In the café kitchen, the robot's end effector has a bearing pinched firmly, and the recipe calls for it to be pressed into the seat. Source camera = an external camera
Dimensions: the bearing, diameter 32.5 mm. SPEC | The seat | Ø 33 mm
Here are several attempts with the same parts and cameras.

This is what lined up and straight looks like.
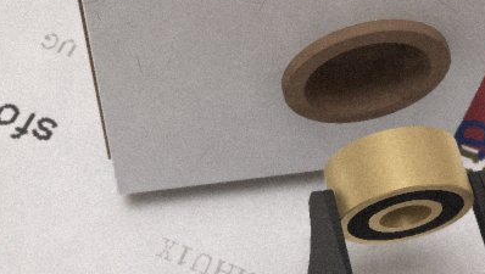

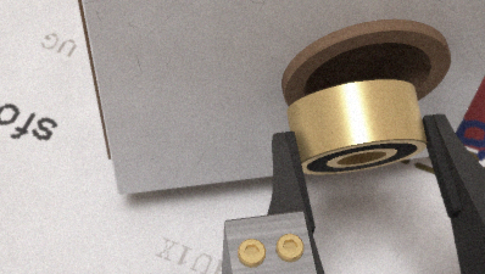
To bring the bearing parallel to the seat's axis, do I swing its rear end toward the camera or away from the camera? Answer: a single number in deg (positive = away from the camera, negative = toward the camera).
-14
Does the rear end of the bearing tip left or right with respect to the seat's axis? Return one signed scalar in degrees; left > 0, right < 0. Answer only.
+4
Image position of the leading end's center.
x=350, y=101
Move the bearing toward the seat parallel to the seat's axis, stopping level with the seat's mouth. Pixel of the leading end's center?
x=345, y=83

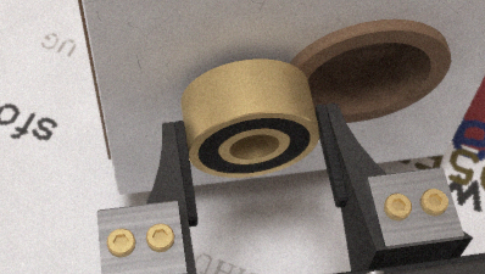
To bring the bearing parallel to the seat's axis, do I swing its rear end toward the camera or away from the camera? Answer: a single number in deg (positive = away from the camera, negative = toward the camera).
0
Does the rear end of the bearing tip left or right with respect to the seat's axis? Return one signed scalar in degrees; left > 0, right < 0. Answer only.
0
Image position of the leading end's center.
x=244, y=95
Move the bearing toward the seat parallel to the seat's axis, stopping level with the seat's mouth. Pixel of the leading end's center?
x=244, y=95

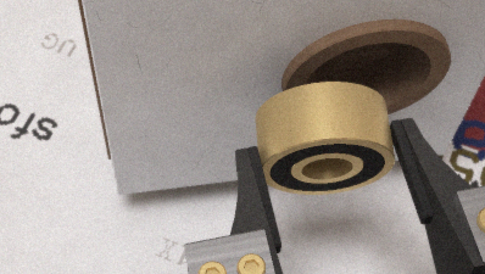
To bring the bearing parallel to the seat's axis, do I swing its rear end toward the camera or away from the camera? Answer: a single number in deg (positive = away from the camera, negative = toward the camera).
-1
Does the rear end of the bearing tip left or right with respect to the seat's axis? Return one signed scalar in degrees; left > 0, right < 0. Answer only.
+6
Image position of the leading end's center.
x=320, y=114
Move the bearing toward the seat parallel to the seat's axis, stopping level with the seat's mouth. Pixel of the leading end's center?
x=313, y=86

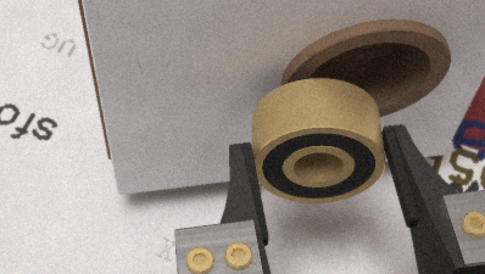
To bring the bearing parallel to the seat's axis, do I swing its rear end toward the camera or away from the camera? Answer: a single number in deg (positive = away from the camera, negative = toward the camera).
+10
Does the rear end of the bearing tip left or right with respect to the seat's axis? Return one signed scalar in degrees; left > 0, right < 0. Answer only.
+7
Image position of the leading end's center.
x=315, y=120
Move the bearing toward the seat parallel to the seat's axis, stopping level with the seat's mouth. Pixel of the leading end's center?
x=310, y=98

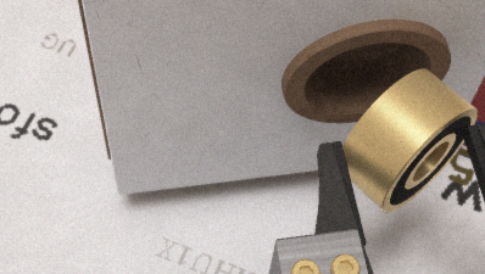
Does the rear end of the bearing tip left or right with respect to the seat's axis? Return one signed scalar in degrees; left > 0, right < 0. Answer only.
-32
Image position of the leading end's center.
x=384, y=121
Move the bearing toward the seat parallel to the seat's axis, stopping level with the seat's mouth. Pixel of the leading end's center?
x=370, y=72

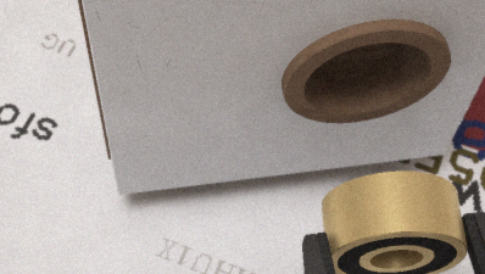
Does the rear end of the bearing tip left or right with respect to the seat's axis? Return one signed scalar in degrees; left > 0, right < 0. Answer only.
+7
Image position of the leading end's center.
x=388, y=201
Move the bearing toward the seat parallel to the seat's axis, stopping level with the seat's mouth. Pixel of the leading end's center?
x=359, y=92

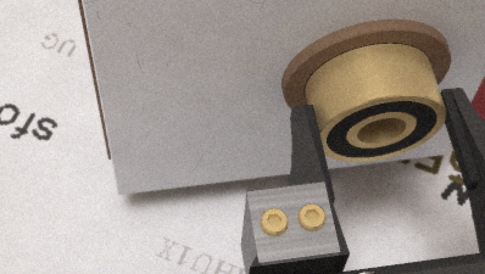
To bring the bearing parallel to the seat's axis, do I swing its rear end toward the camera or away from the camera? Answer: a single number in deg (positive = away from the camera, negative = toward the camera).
0
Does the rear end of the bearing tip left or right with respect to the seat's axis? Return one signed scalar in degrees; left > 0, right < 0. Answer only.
0
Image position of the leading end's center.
x=367, y=80
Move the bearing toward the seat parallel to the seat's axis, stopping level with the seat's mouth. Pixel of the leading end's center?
x=367, y=80
